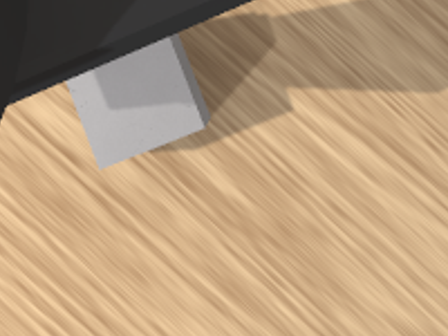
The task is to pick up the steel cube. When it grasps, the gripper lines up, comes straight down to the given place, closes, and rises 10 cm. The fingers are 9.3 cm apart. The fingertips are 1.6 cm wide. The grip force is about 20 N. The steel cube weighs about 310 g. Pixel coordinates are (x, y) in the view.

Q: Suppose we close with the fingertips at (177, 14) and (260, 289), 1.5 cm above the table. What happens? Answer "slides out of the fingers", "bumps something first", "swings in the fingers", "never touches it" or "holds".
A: slides out of the fingers
